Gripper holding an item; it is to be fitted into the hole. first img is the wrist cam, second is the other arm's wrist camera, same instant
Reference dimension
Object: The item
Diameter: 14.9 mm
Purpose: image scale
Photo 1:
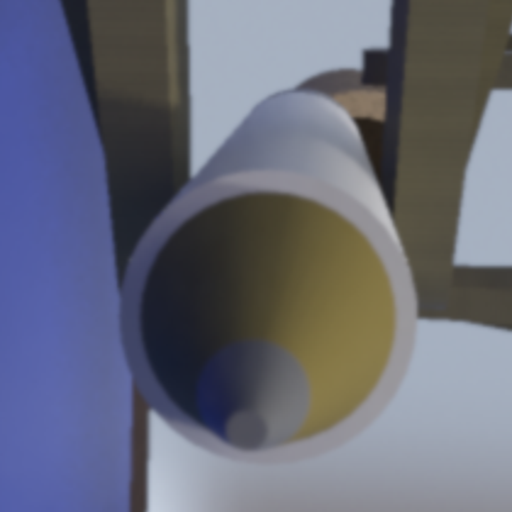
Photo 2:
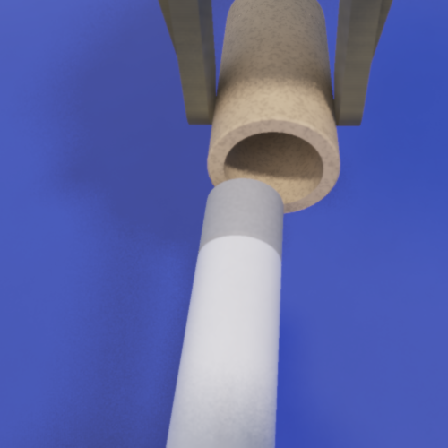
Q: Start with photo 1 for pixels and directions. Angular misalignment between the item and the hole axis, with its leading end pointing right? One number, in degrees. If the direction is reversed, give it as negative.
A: 0.4
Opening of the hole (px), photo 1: (356, 194)
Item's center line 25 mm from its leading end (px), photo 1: (295, 166)
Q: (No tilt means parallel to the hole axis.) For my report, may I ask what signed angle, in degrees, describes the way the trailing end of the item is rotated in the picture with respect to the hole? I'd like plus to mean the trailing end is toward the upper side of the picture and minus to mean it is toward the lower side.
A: +1.7°
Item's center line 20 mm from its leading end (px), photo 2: (236, 287)
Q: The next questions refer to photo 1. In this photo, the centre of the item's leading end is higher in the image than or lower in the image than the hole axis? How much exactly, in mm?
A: Higher, 6 mm
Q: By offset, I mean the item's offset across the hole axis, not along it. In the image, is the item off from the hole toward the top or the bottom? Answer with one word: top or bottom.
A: top
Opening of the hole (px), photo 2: (273, 170)
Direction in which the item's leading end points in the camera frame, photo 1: [0.04, -0.16, 0.99]
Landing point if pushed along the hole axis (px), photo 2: (245, 196)
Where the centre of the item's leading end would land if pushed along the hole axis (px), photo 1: (298, 148)
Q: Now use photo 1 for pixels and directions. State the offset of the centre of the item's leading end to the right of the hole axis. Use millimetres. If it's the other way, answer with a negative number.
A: -7
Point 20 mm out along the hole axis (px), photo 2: (272, 253)
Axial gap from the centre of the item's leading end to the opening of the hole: 2 mm
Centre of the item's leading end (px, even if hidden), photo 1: (298, 150)
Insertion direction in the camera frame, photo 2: [0.03, -0.63, 0.77]
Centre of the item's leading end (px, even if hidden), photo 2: (245, 202)
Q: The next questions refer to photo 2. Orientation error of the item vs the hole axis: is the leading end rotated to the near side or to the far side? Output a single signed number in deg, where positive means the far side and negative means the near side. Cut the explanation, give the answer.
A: -0.5
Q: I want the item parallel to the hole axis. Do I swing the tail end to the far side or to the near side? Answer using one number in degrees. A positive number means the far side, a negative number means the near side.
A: -0.5
